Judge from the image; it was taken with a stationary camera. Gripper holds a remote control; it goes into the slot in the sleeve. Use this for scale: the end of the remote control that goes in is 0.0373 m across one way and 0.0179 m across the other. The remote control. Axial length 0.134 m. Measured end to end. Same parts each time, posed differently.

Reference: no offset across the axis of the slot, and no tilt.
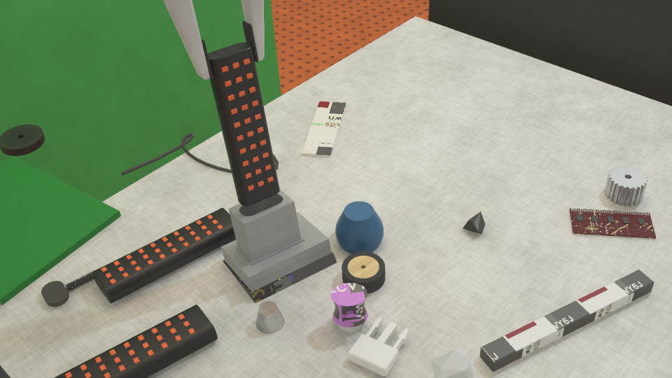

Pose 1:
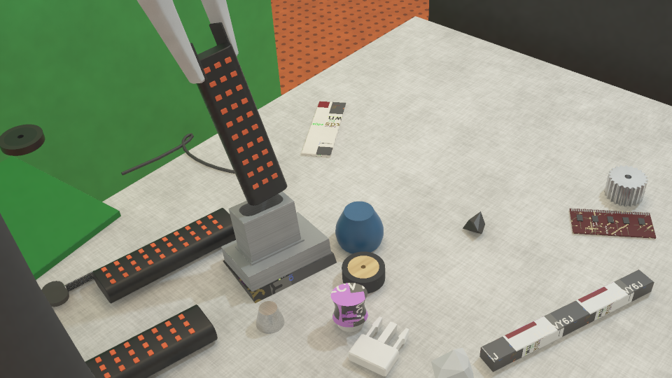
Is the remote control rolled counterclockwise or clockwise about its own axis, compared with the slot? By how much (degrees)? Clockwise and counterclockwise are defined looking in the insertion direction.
Clockwise, 2°
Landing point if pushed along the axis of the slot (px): (269, 202)
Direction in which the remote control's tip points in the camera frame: [0.30, 0.83, 0.48]
